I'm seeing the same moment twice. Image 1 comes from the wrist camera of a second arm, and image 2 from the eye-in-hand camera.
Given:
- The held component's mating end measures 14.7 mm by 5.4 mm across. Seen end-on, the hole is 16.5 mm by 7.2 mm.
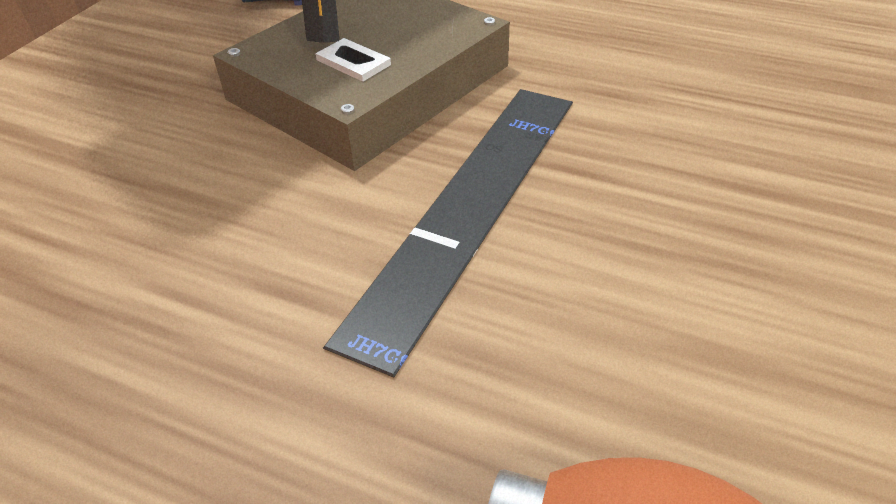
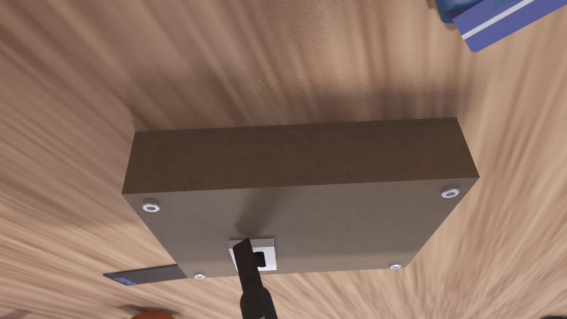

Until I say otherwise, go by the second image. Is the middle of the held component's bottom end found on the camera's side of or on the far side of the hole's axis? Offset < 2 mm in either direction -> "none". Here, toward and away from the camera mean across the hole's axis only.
Camera's side
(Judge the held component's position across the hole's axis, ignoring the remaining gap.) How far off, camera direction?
13 mm too close to the camera.
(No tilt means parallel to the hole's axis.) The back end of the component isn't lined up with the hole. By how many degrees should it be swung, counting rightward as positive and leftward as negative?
-13°
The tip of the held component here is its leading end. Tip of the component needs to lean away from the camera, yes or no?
No
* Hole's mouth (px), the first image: (352, 55)
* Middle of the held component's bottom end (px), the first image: (321, 40)
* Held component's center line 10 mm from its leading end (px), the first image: (317, 11)
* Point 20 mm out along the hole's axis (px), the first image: (345, 0)
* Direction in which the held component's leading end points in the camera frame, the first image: [0.03, 0.90, 0.43]
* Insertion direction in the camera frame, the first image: [0.02, 0.70, 0.71]
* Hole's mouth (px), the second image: (254, 260)
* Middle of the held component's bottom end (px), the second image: (243, 253)
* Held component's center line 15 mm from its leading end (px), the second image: (255, 299)
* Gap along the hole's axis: 2 mm
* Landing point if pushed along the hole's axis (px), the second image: (243, 246)
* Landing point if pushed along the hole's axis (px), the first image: (322, 46)
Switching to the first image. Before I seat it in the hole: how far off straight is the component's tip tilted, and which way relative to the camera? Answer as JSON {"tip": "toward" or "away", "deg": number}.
{"tip": "toward", "deg": 20}
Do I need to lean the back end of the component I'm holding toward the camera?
Yes.
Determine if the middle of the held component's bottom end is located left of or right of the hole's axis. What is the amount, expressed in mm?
Left, 10 mm
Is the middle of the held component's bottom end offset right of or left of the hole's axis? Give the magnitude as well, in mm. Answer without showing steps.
Left, 10 mm
